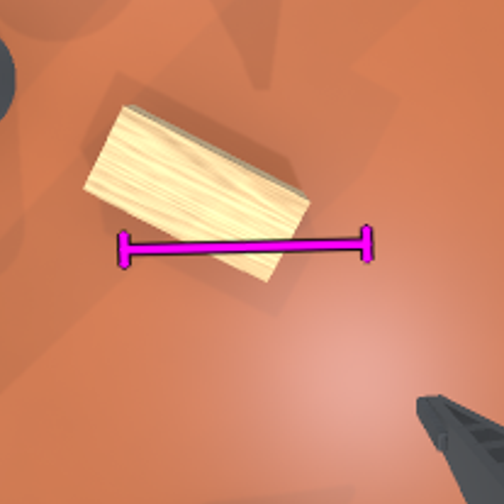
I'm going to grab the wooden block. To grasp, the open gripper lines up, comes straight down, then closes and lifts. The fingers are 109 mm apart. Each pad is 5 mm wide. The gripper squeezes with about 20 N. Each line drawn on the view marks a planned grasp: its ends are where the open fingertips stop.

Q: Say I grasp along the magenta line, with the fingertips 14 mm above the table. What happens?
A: It slips out as the fingers close.
